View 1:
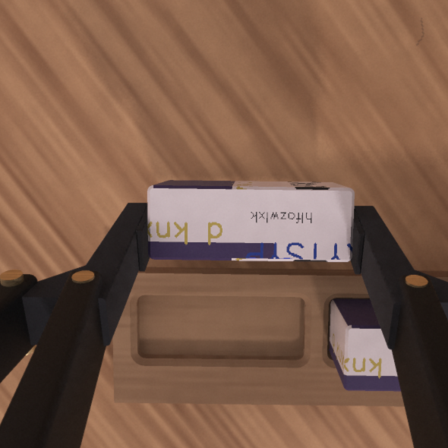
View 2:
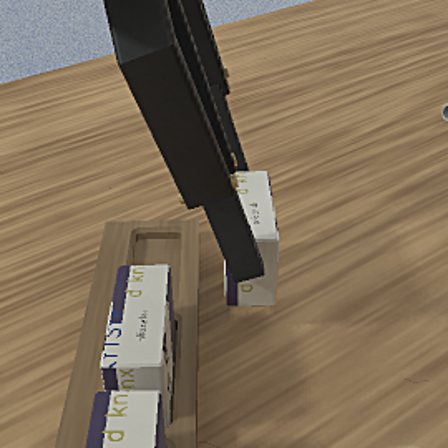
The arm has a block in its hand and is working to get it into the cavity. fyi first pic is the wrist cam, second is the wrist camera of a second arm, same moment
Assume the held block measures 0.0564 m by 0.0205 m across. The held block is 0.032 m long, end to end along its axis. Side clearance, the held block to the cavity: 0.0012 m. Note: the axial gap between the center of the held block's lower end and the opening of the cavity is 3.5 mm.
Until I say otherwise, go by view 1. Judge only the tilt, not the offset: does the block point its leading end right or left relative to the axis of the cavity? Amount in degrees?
0°

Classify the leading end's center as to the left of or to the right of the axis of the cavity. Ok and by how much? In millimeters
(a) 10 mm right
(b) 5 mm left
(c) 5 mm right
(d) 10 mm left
a

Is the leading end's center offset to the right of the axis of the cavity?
yes

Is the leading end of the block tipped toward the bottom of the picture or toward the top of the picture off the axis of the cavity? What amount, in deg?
0°

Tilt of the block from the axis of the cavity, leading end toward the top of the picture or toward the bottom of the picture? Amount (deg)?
0°

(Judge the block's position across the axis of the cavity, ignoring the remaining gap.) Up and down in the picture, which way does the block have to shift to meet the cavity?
Down

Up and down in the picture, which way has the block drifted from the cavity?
Up
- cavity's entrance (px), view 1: (220,329)
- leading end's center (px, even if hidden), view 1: (250,212)
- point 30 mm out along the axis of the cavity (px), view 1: (215,361)
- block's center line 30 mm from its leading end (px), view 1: (250,223)
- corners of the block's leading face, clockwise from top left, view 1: (167,182), (334,184), (332,241), (167,239)
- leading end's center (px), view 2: (247,267)
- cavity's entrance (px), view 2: (155,263)
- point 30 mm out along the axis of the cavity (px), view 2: (150,205)
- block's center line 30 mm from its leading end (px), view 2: (248,207)
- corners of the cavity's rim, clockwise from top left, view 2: (135,229), (182,228), (178,302), (124,303)
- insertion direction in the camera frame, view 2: [0.05, 0.79, 0.61]
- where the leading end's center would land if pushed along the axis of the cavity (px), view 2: (247,273)
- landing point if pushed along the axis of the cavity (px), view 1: (250,211)
